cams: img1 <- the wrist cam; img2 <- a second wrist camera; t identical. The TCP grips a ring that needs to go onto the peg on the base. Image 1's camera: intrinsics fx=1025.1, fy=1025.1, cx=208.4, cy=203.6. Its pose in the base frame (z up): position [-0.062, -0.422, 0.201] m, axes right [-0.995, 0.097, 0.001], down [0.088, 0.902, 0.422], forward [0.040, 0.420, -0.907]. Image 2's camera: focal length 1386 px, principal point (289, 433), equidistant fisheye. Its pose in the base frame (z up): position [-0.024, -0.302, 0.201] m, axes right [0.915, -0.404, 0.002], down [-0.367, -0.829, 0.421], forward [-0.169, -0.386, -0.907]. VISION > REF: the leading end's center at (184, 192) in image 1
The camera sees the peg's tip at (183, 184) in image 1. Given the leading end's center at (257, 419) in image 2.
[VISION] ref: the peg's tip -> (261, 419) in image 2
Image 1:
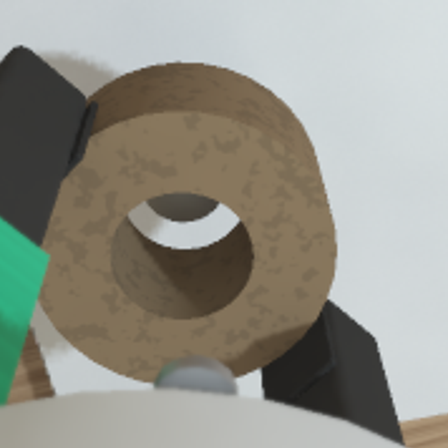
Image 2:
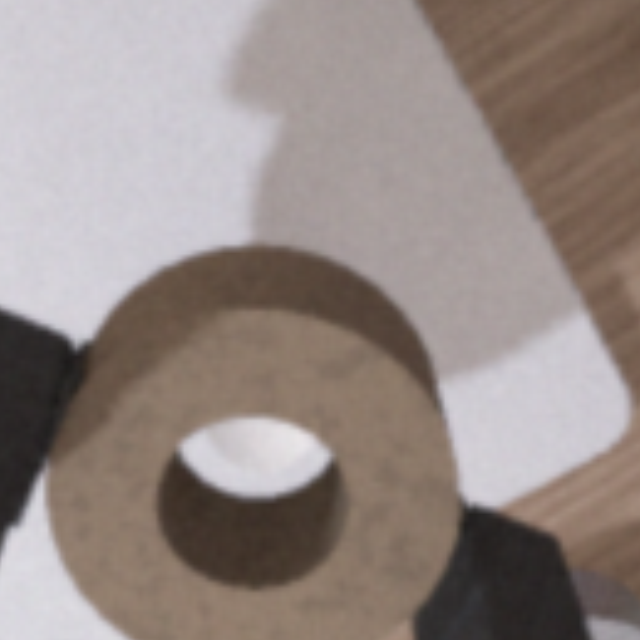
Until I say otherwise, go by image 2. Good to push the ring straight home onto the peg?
Yes. It's lined up and straight, so guide it straight on.
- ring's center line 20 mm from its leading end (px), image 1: (182, 255)
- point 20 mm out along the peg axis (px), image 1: (179, 244)
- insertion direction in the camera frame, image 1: [0.00, -0.42, 0.91]
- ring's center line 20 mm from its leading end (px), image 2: (252, 503)
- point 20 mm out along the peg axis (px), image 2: (258, 502)
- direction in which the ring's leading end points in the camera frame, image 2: [0.00, -0.42, 0.91]
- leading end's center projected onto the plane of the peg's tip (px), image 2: (257, 414)
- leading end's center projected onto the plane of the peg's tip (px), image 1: (184, 188)
